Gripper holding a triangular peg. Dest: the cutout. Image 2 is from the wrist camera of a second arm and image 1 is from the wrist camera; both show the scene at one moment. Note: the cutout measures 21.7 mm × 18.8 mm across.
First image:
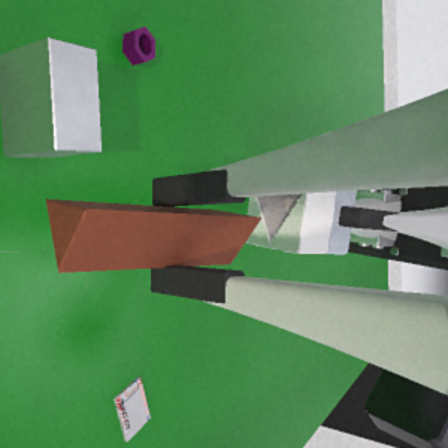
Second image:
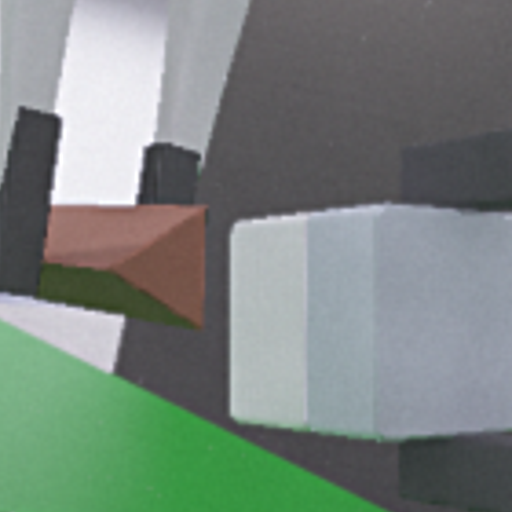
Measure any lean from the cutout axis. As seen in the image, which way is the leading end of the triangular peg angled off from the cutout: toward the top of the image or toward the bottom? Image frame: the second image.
bottom

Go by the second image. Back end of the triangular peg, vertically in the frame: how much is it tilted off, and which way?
5°, up

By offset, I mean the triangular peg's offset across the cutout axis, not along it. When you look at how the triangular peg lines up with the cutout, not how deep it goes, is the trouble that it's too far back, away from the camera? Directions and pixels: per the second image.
No

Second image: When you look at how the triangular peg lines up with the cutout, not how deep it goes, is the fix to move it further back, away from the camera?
Yes

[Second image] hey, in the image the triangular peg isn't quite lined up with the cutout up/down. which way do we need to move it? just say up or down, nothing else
down

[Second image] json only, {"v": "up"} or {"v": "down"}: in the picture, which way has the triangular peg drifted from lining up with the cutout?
{"v": "up"}
